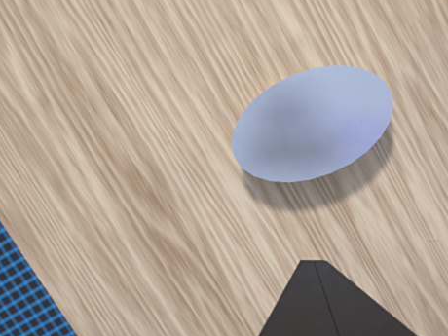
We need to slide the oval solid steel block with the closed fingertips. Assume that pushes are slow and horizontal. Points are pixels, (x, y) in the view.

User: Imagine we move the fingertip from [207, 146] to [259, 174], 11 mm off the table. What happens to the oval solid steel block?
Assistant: It slides, and turns counterclockwise by about 15° (seen from above).

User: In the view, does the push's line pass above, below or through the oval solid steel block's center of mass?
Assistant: Below it

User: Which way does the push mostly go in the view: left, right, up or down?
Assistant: right
